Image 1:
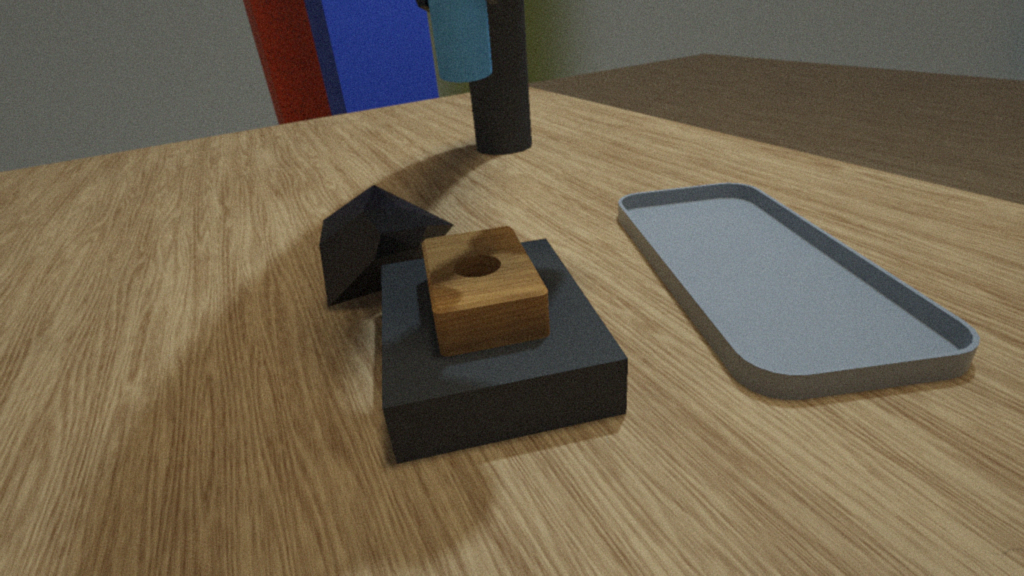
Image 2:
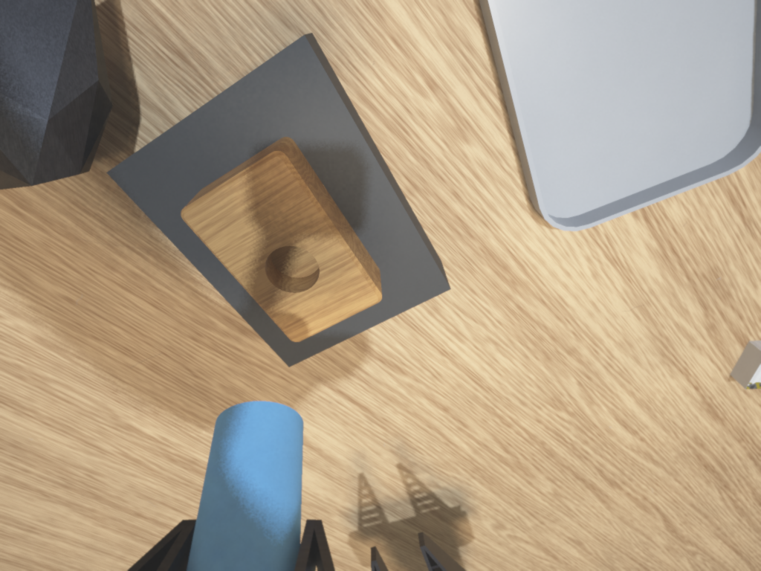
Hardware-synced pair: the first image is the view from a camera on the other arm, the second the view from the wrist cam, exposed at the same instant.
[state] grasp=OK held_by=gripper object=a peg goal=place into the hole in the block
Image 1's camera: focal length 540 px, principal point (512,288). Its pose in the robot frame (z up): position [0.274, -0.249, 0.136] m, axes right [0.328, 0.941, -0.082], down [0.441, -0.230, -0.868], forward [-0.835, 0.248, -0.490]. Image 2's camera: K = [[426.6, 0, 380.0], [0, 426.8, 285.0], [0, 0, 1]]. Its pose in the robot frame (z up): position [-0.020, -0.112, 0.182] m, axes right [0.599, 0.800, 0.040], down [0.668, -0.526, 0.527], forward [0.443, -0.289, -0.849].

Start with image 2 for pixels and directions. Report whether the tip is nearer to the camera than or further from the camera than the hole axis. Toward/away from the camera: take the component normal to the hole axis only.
nearer
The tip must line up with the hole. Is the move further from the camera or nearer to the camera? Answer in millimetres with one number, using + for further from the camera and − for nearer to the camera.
5
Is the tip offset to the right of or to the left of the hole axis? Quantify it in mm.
3 mm right
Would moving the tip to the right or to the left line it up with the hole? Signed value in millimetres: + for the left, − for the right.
3
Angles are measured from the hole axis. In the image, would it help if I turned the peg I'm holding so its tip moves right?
Yes
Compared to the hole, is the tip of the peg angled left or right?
Left.
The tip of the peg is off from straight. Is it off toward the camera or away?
toward
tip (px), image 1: (465,72)
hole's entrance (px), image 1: (477,265)
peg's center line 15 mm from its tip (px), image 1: (461,35)
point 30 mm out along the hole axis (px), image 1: (470,209)
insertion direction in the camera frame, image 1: [0.08, 0.87, 0.49]
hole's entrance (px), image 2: (292,270)
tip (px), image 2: (260,425)
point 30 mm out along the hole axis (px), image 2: (281,308)
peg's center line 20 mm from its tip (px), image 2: (251,504)
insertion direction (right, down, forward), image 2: [-0.04, -0.53, 0.85]
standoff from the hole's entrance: 90 mm
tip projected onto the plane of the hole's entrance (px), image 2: (300,261)
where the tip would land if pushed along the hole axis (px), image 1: (487,262)
